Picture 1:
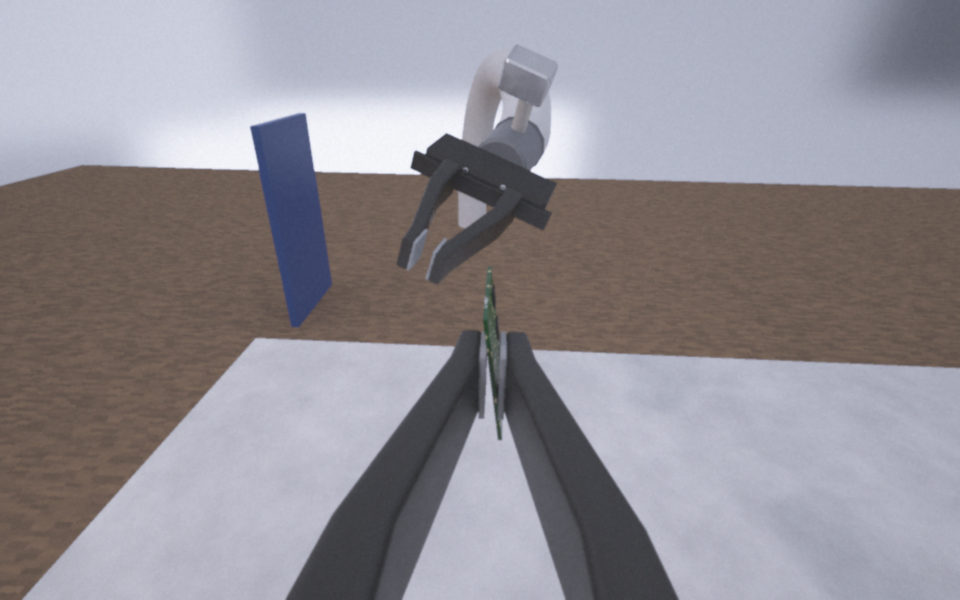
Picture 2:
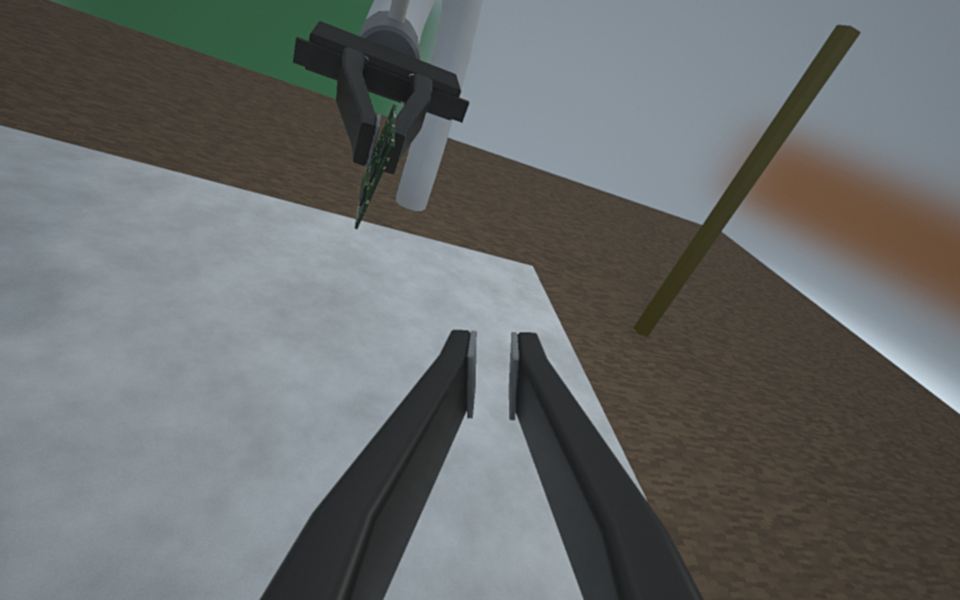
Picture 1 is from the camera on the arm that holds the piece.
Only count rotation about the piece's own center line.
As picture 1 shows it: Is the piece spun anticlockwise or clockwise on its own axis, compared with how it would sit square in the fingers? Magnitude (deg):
Anticlockwise, 8°

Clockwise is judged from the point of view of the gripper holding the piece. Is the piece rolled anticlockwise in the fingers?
Yes

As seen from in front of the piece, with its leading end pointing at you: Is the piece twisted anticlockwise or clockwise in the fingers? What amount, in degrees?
Clockwise, 8°

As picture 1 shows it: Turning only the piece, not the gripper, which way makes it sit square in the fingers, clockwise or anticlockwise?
Clockwise
